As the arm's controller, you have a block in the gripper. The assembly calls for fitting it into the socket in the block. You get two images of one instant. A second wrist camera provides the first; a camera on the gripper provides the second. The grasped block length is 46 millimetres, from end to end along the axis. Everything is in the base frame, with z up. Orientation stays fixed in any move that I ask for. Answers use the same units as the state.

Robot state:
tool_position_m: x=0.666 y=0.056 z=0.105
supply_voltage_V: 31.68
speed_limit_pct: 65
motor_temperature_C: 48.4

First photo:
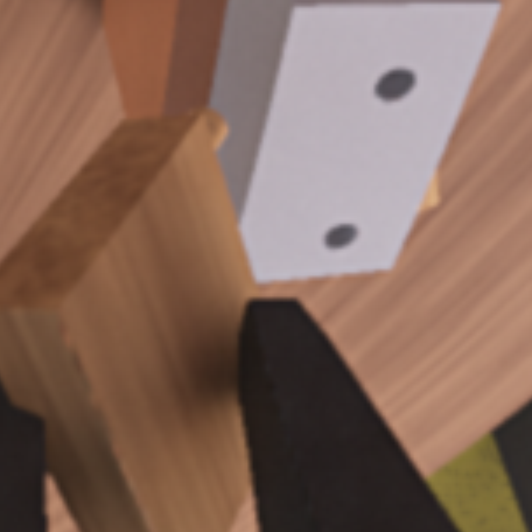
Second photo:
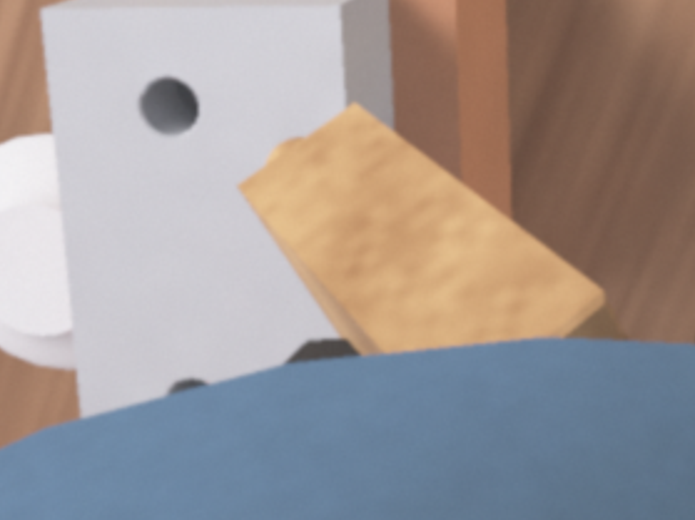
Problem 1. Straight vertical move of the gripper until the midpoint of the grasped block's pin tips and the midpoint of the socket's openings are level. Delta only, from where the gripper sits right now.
x=0.000 y=0.000 z=-0.009
